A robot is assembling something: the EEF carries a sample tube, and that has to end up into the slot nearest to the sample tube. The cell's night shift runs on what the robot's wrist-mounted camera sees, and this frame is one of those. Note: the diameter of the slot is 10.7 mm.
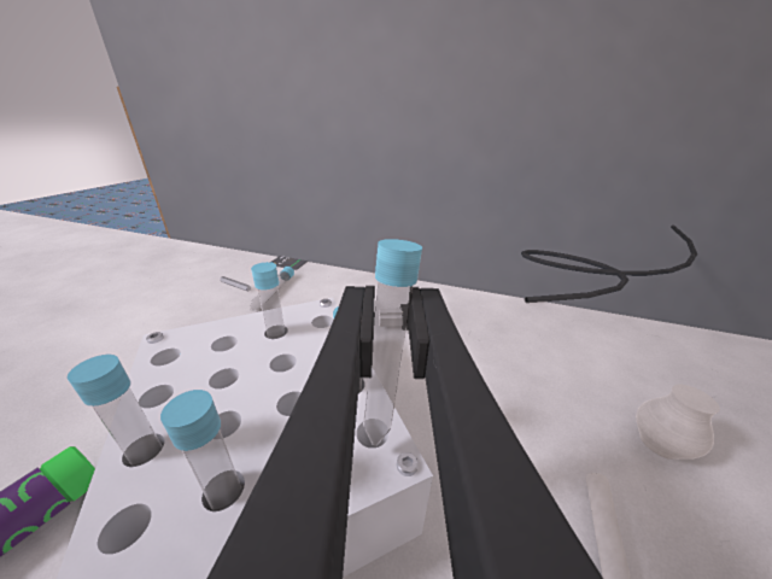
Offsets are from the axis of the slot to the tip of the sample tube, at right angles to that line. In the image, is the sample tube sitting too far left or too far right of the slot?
Right
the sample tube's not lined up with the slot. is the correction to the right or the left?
to the left
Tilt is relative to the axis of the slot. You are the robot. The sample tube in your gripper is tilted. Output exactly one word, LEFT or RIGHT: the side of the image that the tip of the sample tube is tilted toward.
LEFT
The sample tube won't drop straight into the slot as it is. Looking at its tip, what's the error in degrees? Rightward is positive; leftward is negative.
-5°
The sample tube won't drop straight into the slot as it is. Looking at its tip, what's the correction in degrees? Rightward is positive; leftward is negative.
+5°
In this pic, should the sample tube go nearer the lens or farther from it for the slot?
Farther
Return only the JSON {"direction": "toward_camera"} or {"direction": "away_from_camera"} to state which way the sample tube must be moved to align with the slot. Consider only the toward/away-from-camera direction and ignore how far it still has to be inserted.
{"direction": "away_from_camera"}
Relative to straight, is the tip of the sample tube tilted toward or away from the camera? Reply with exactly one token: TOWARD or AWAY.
TOWARD
